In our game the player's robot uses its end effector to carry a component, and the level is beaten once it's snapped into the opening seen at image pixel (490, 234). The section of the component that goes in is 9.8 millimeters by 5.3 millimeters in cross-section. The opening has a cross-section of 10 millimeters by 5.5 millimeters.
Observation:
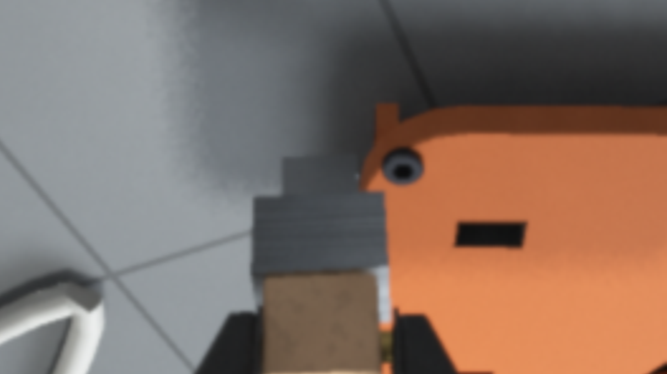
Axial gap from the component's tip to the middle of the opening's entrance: 0.0034 m
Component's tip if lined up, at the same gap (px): [492, 252]
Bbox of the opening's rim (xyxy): [453, 220, 528, 248]
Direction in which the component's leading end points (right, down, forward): [-0.01, -0.81, 0.59]
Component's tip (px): [320, 169]

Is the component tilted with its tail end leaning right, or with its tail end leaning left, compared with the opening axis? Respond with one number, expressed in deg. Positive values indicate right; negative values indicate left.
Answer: 1
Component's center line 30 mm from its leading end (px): [322, 348]

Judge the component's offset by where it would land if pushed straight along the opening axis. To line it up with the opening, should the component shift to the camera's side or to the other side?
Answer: the other side
